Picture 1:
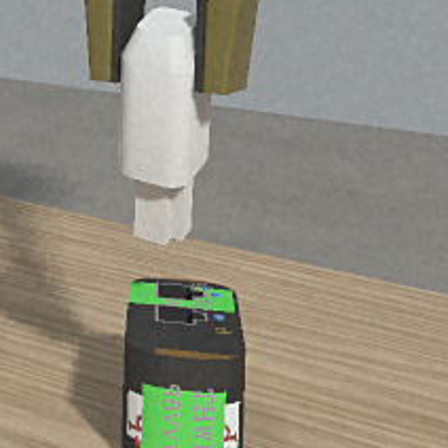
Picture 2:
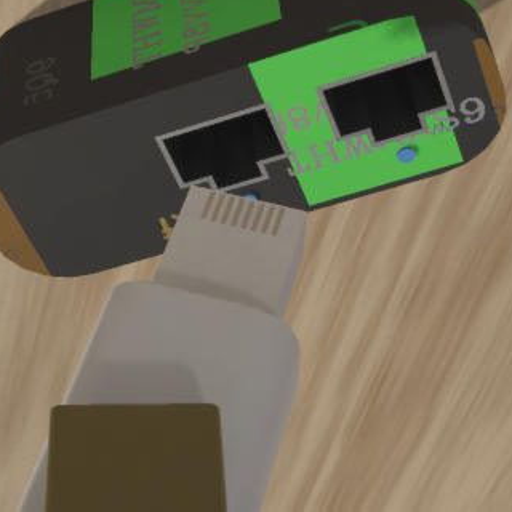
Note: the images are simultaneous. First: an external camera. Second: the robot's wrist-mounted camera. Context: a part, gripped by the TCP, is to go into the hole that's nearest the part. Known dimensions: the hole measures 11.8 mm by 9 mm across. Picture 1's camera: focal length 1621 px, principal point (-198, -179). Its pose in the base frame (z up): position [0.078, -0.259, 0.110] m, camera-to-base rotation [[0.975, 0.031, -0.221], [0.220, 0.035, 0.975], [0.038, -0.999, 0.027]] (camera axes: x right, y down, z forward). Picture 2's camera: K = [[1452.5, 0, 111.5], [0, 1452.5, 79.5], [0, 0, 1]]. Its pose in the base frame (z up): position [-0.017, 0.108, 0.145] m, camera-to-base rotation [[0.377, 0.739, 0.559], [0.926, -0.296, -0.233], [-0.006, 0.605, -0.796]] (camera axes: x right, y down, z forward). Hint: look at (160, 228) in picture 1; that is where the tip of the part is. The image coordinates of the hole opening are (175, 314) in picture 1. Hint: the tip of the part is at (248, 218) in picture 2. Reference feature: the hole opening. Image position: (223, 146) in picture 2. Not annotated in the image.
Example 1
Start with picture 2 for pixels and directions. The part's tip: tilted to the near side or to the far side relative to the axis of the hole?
Near side
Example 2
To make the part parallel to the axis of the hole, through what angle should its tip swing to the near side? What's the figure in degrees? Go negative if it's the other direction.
-6
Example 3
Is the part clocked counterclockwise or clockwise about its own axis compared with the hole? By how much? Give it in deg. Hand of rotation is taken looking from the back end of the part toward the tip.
21° clockwise
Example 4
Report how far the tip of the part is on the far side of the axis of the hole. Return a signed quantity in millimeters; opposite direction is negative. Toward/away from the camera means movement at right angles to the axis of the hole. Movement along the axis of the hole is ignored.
-4
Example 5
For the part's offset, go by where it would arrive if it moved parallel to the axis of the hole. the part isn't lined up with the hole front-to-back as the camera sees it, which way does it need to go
back, away from the camera
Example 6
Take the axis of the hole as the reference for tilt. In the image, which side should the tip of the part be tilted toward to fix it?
Left
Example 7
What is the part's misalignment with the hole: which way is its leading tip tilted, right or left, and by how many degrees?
Right, 20 degrees
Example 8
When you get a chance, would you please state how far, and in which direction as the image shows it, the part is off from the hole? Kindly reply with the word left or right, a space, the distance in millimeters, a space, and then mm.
right 2 mm
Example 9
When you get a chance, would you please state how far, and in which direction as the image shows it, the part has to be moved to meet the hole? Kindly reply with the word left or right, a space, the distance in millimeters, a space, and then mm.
left 2 mm
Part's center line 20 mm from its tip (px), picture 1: (164, 142)
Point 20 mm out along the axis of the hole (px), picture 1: (178, 214)
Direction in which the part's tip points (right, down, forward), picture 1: [0.04, 0.95, 0.32]
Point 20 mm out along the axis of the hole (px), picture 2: (234, 276)
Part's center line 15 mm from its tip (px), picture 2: (204, 338)
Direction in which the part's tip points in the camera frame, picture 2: [0.33, -0.68, 0.66]
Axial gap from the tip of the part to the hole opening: 16 mm
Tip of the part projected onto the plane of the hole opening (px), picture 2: (238, 115)
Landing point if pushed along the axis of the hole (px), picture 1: (157, 308)
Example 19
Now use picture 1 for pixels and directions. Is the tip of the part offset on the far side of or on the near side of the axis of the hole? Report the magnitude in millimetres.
3 mm to the far side
